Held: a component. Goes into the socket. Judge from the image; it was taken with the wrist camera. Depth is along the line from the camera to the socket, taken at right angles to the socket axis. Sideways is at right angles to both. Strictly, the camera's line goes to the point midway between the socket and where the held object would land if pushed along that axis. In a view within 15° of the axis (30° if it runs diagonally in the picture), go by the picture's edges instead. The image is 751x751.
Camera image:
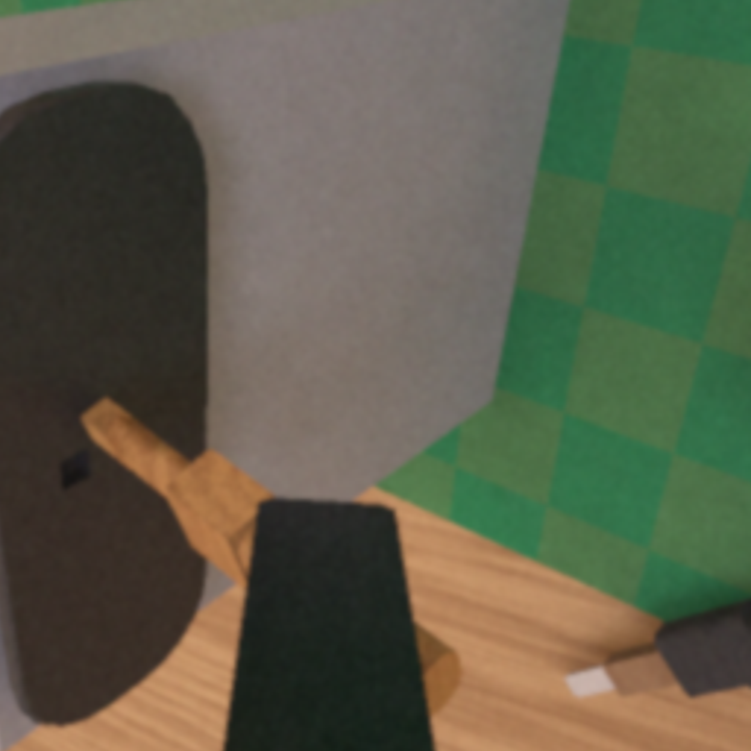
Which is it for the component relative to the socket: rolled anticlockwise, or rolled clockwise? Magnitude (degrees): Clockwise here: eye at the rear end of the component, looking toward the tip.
Can't tell exactly from this view: probably between 5° clockwise and 28° anticlockwise. A closer look or another angle would help.
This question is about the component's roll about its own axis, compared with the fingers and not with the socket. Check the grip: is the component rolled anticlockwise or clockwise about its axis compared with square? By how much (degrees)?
Can't tell exactly from this view: somewhere between 3° anticlockwise and 36° anticlockwise. A closer look or another angle would help.
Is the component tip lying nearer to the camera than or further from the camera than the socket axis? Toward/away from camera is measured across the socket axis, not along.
nearer
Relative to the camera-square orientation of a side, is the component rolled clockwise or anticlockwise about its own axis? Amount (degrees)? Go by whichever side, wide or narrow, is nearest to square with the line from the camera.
Unclear from this view: probably between 46° clockwise and 13° clockwise. A closer look or another angle would help.
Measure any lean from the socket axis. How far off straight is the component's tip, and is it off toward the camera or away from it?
5°, away from the camera
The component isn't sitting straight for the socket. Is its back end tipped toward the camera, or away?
Toward
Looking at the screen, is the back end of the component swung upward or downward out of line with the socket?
downward
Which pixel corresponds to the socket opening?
(75, 469)
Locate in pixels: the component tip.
(98, 417)
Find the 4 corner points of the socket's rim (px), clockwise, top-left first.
(59, 462), (88, 447), (90, 476), (62, 491)
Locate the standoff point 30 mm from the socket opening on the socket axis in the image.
(245, 574)
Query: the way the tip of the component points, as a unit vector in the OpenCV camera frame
[-0.68, -0.47, 0.56]
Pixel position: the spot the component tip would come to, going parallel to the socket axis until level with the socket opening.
(88, 411)
